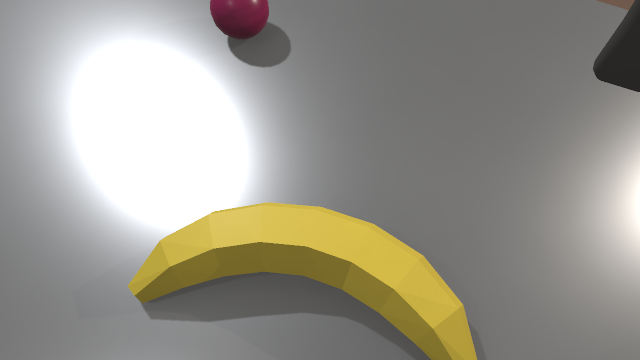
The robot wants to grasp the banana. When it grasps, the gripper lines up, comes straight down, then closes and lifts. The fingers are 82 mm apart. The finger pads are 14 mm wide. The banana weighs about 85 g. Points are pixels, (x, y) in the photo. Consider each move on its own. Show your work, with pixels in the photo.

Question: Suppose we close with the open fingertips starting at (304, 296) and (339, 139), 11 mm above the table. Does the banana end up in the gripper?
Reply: Way in: clear.
The fingers overlap it by 18 mm from their tips.
Width at the pads: 33 mm
Once gripped, the pads press on it head-on.
Weight: about 85 g
Center of mass: (308, 260), 10 mm horizontally from the middle of where it's gripped
The pads can hold that.
Answer: Yes.

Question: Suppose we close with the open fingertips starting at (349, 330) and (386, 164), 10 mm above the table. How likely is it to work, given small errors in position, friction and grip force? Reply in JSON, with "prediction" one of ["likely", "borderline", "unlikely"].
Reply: Way in: clear.
The fingers overlap it by 19 mm from their tips.
Width at the pads: 34 mm
Once gripped, the pads press on it about 5° from head-on.
Weight: about 85 g
Center of mass: (308, 260), 23 mm horizontally from the middle of where it's gripped
The pads can hold that.
Answer: {"prediction": "likely"}
